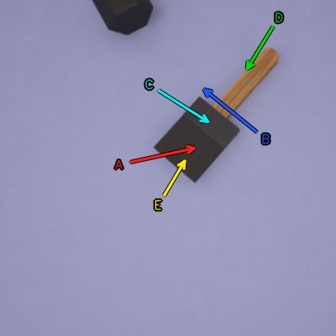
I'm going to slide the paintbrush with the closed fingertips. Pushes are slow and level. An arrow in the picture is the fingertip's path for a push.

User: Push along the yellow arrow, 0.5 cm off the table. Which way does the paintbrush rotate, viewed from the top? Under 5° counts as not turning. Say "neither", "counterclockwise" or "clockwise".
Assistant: neither
